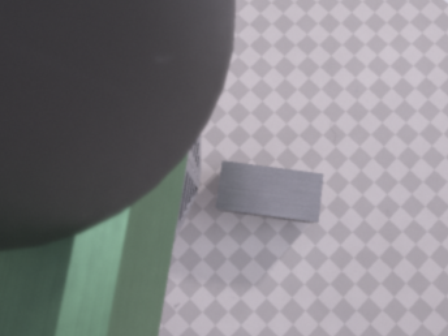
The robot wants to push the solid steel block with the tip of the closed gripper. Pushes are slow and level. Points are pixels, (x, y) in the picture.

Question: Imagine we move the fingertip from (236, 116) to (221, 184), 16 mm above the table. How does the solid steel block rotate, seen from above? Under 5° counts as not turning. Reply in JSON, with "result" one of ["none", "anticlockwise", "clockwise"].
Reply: {"result": "anticlockwise"}
